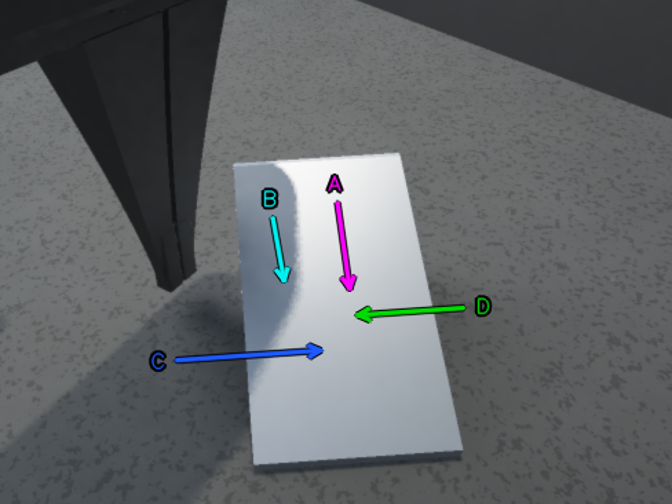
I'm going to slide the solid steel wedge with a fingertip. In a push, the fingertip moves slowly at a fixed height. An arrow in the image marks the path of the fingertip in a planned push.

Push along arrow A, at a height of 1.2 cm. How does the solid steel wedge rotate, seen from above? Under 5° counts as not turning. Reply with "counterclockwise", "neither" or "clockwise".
clockwise
